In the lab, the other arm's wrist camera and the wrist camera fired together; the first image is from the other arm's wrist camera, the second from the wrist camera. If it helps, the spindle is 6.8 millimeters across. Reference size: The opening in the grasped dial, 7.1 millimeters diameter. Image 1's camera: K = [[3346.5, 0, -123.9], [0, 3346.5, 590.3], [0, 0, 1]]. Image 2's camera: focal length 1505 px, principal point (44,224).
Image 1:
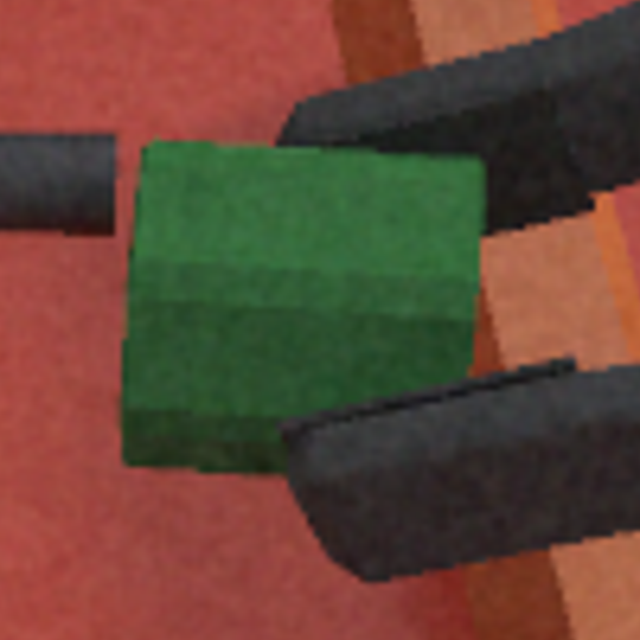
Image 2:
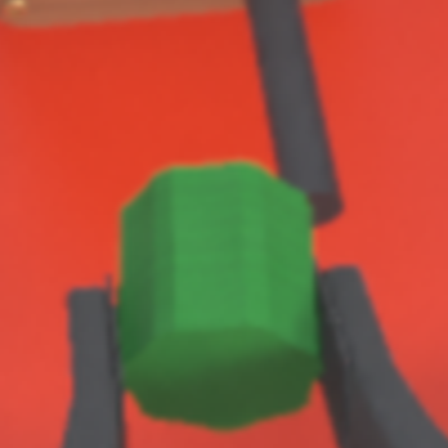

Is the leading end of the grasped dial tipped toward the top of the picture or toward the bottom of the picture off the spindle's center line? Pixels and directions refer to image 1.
up
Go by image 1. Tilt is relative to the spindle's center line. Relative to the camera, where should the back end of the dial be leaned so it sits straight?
Away from the camera
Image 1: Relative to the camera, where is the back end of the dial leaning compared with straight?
Toward the camera
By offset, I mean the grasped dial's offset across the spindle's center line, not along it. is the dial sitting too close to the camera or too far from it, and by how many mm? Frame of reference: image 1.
too close to the camera, 8.8 mm
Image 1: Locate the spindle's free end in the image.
(115,183)
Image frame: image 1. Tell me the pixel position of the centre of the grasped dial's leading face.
(134,299)
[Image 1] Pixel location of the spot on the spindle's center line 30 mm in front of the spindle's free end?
(578,187)
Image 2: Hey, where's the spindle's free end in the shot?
(314,211)
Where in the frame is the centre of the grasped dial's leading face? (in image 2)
(214,218)
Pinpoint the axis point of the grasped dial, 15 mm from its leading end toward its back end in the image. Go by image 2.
(218,332)
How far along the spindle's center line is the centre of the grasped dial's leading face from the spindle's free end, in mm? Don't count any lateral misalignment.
1.1 mm
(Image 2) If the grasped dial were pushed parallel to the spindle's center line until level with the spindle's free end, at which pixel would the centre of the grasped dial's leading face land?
(213,209)
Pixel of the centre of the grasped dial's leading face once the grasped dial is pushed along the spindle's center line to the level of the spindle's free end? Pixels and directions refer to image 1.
(116,299)
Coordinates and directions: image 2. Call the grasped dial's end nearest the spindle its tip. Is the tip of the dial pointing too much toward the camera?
No
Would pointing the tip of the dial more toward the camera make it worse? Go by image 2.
No
